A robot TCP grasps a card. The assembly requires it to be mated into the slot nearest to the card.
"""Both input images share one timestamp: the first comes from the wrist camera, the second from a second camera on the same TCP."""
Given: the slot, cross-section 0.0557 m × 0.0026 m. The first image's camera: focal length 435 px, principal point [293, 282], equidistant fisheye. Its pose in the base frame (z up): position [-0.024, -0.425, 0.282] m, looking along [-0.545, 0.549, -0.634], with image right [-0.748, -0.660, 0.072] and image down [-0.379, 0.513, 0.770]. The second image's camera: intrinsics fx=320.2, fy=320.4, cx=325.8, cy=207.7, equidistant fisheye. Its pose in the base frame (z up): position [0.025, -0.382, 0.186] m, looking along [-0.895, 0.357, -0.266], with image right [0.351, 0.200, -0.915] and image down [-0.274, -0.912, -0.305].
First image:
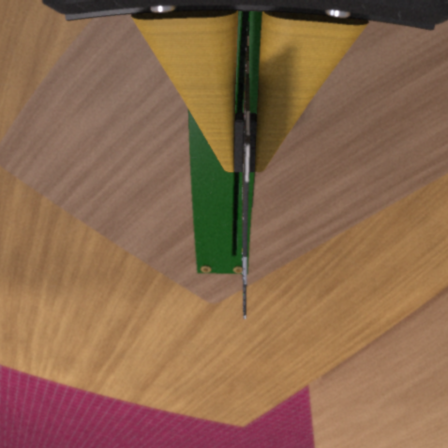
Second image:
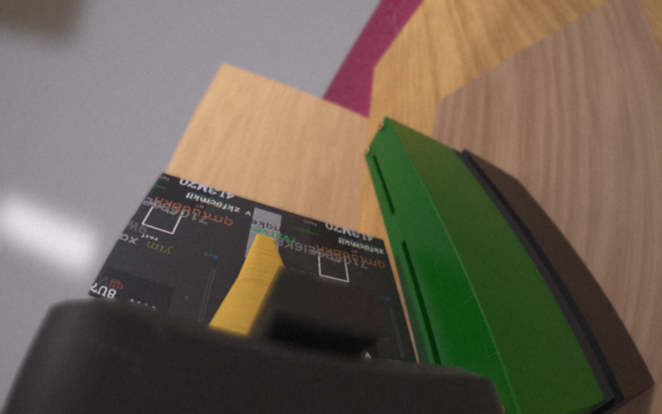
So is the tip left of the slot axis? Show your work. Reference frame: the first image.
Tip at [245, 88], slot at [241, 77]
Gap along the axis ≈ 7.1 mm
Pushed straight in, it lands at [245, 81]
Its miss has a component of 4.4 px right
Scale that way ≈ 2.57 px/mm
Offset = 4.4 / 2.57 = 1.7 mm
So: no
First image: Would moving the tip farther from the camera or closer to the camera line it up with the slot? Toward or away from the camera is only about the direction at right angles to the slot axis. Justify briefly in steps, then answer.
The first image: tip at [245, 88], slot at [241, 77]
The second image: tip at [398, 293], slot at [419, 297]
Let g be the gap along the axis, d the offset away from the first image's camera, and s the offset to the right in the first image
s ≈ 1.7 mm
In the first image it looks 4.0 mm out along the axis: 0.4 g + 0.92 d - 0.01 s = 4.0
In the second image it looks 7.0 mm out along the axis: 0.81 g + 0.41 d + 0.42 s = 7.0
Solving: g = 7.1 mm, d = 1.3 mm
So: closer
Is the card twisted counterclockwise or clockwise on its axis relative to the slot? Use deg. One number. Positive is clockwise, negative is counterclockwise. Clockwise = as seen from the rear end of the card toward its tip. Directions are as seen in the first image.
-1
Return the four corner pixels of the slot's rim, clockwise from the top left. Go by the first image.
[242, 10], [249, 11], [241, 137], [235, 137]
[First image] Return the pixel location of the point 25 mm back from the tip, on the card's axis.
[245, 118]
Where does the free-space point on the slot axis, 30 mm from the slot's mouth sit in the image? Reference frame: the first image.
[239, 113]
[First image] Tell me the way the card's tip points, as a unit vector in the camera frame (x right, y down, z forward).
[-0.09, -0.76, 0.64]
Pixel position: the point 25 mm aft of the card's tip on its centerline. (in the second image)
[329, 278]
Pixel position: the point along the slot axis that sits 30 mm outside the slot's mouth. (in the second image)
[338, 278]
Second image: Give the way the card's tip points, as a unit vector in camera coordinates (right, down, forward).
[0.92, 0.29, 0.27]
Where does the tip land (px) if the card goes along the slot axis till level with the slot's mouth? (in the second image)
[415, 297]
